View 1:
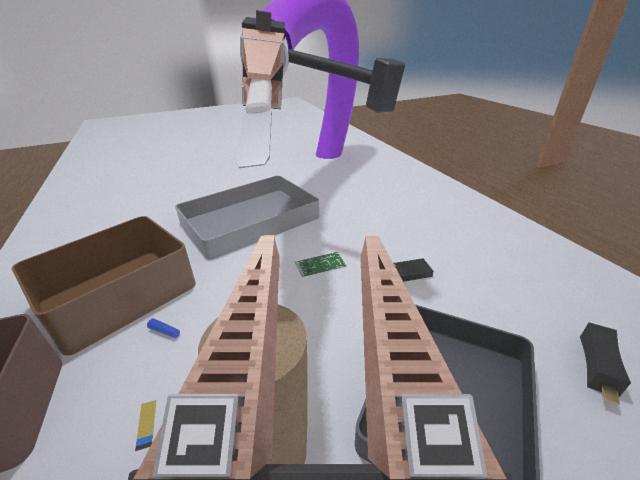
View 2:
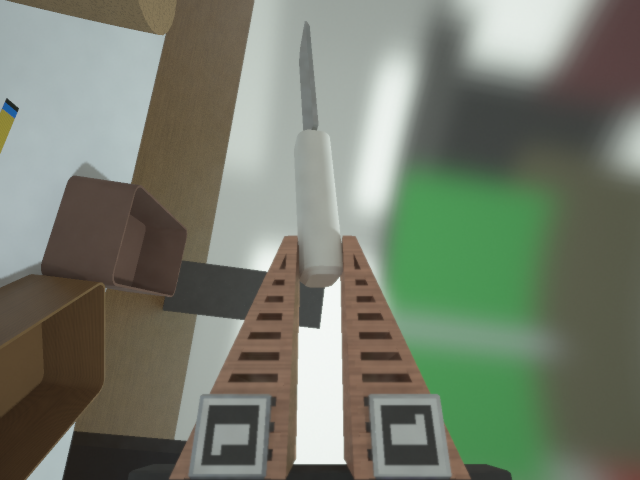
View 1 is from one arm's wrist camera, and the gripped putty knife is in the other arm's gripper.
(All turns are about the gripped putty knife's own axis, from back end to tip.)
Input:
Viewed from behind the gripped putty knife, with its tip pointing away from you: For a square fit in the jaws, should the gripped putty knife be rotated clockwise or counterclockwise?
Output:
counterclockwise
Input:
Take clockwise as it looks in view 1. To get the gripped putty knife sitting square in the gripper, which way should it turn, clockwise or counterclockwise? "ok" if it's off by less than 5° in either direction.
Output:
clockwise
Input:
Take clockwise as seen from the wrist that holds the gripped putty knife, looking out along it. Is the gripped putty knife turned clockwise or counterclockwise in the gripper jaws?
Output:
clockwise
